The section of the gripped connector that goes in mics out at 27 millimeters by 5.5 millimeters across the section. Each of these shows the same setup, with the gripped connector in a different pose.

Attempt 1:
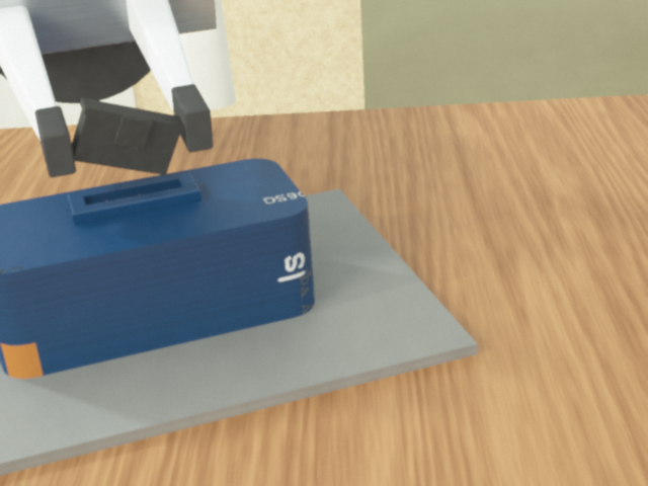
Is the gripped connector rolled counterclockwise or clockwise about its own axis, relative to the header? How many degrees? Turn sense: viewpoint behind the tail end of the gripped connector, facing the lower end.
Counterclockwise, 4°

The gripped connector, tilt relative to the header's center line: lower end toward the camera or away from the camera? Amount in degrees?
Away, 7°

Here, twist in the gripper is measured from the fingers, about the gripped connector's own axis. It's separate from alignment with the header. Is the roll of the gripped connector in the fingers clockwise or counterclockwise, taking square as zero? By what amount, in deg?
Counterclockwise, 1°

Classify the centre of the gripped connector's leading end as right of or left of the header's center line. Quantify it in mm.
Left, 2.9 mm

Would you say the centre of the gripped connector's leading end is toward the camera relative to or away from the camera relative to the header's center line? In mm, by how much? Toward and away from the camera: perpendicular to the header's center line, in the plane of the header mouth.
Away, 0.9 mm

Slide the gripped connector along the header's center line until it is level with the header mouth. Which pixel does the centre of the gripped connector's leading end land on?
(123, 192)

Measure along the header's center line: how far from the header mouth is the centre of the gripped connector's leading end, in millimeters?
8.7 mm

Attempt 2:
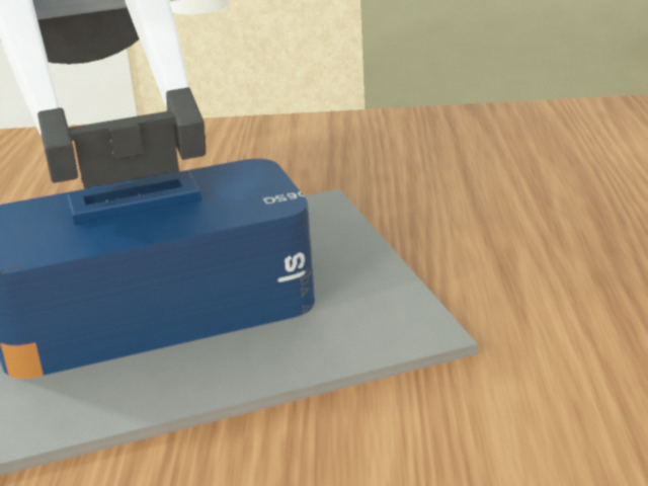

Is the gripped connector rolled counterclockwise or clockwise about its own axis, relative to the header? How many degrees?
0°

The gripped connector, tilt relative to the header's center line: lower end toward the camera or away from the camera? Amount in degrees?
0°

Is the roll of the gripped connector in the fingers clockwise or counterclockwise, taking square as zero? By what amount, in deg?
0°

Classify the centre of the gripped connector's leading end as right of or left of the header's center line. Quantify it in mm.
0.0 mm

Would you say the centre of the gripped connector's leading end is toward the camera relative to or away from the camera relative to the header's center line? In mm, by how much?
0.0 mm

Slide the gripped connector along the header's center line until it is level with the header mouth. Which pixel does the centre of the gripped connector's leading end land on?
(133, 191)

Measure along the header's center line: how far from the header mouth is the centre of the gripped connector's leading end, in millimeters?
4.7 mm

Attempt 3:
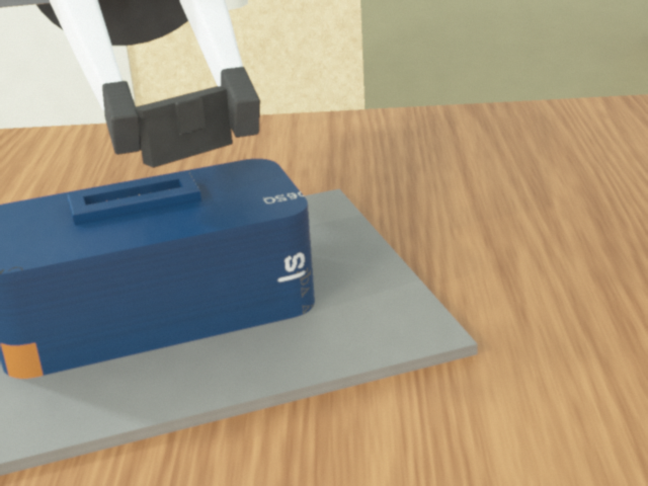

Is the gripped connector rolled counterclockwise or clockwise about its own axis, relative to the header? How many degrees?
Counterclockwise, 21°

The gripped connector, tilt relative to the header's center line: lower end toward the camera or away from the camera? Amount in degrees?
Toward, 5°

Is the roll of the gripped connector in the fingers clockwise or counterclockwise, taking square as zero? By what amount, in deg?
Counterclockwise, 21°

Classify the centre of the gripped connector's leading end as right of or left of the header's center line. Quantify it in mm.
Right, 17.1 mm

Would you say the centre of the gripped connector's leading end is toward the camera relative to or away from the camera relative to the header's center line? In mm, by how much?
Away, 2.1 mm

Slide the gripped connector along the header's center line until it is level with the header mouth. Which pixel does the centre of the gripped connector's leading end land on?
(192, 180)

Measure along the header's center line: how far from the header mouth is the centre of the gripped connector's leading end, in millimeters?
8.3 mm

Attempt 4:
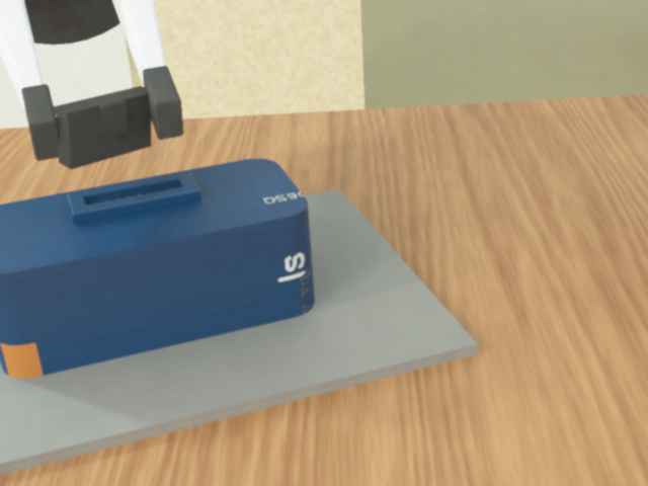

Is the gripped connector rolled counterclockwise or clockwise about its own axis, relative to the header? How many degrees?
Counterclockwise, 28°

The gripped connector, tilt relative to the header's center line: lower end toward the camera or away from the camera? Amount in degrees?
Away, 3°

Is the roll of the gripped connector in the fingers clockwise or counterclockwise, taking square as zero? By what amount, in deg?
Counterclockwise, 28°

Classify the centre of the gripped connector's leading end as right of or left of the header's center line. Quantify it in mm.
Left, 5.7 mm

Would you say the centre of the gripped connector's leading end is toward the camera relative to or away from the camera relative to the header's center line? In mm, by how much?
Toward, 0.2 mm

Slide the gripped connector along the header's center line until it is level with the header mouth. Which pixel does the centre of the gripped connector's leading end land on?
(113, 195)

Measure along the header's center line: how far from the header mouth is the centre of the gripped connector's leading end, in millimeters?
12.3 mm

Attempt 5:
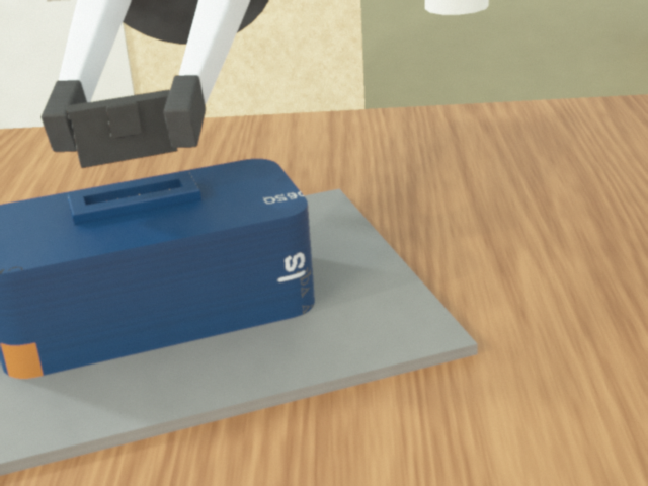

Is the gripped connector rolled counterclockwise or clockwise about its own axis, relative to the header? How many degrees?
0°

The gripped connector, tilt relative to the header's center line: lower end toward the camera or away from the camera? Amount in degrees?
0°

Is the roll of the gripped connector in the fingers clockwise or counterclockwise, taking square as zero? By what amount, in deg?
Counterclockwise, 23°

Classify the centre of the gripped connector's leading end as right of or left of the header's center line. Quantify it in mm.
Right, 0.3 mm

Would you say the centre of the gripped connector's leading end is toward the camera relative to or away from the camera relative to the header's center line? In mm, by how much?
Toward, 0.1 mm

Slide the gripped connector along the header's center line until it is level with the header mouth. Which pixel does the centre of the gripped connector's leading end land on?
(134, 191)

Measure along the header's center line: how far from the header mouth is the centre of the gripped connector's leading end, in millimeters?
10.8 mm

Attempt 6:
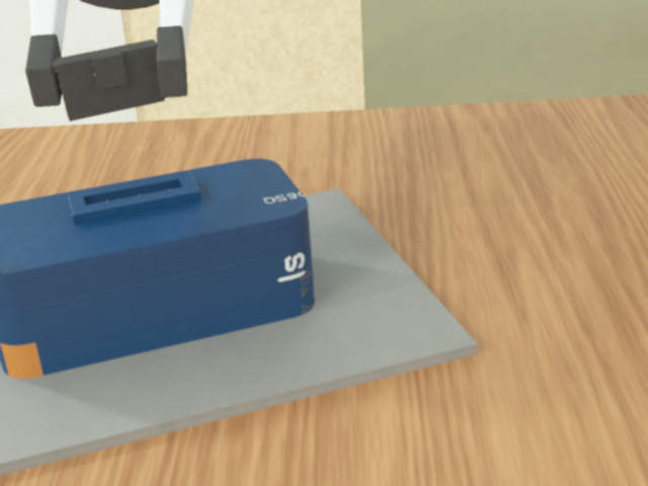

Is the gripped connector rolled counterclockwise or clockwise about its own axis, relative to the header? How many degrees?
Counterclockwise, 1°

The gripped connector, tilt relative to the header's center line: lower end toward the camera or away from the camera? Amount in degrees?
Away, 2°

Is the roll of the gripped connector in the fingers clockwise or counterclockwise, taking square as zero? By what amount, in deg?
Counterclockwise, 13°

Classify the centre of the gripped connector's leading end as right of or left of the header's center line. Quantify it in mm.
Left, 0.9 mm

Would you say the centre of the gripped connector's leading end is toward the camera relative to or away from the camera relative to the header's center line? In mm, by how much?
Away, 7.4 mm

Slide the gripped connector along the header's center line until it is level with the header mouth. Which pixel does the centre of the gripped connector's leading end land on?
(128, 182)

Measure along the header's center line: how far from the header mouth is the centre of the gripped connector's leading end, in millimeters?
22.7 mm

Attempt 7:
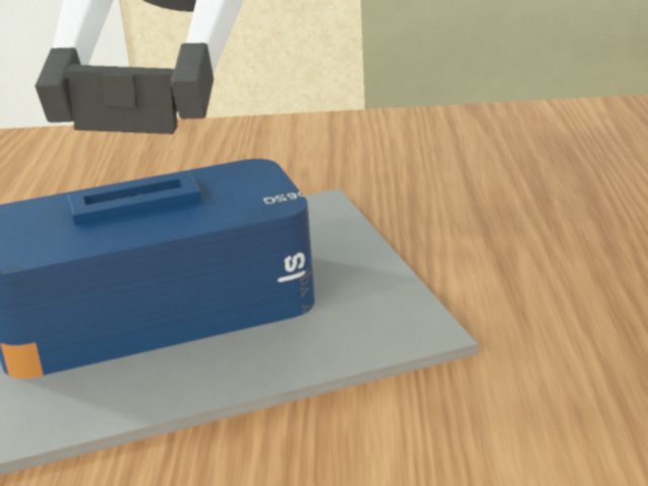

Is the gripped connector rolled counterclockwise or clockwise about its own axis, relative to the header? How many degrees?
Clockwise, 23°

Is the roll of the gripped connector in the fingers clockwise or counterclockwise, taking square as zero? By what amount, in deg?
0°

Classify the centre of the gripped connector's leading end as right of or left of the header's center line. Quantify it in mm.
Right, 0.8 mm

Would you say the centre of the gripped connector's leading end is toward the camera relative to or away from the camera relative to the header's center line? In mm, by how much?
Toward, 6.7 mm

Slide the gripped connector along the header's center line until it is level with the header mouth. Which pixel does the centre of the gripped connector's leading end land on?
(137, 200)

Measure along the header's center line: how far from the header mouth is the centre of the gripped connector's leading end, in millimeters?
21.4 mm

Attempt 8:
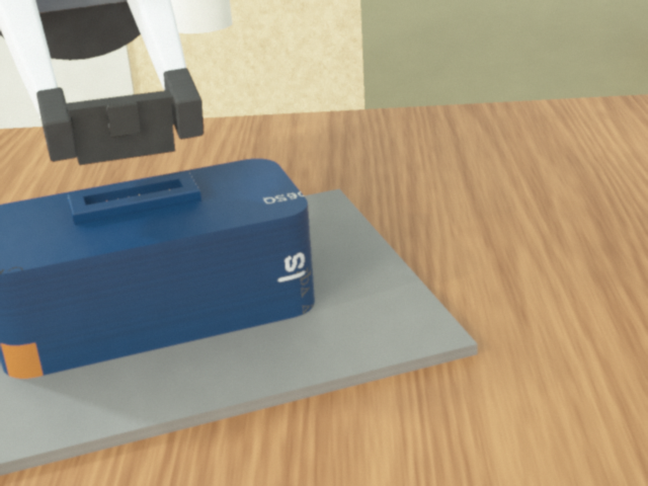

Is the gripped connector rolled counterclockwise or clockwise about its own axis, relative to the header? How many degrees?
0°

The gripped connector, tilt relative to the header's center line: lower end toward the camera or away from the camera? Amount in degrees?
Away, 2°

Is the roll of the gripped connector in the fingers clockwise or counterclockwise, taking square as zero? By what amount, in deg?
0°

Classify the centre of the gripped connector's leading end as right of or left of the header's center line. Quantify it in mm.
Left, 0.3 mm

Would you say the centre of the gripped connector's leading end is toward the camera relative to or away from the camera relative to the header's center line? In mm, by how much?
Away, 2.1 mm

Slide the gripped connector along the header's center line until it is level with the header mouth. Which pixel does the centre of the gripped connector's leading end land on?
(131, 188)

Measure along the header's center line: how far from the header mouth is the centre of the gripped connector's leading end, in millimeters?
10.5 mm
